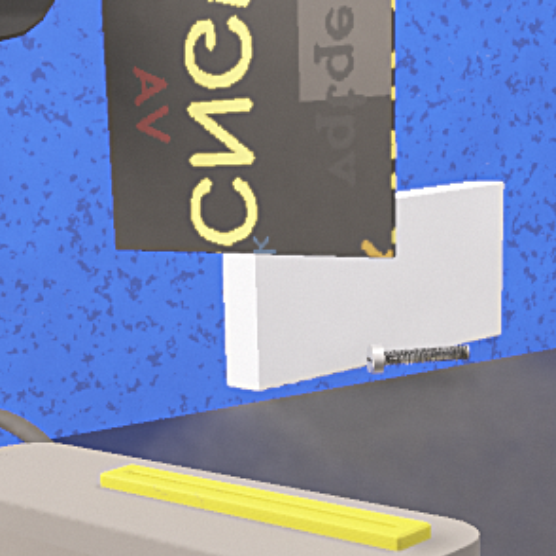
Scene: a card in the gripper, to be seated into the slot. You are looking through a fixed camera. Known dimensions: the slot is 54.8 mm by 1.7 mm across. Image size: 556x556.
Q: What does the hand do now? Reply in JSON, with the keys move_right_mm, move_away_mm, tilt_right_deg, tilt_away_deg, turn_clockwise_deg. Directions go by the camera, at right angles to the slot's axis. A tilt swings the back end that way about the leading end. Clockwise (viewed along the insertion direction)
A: {"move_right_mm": 0.0, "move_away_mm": 0.0, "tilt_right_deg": 0, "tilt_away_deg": 0, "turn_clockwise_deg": 0}

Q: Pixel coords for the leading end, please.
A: (241, 253)

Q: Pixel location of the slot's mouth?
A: (249, 495)

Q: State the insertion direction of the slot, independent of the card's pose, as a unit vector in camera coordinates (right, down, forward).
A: [0.08, 0.96, 0.27]

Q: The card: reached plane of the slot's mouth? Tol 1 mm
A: no

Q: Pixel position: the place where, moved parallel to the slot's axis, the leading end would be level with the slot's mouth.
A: (249, 495)

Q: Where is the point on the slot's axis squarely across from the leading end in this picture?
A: (241, 253)
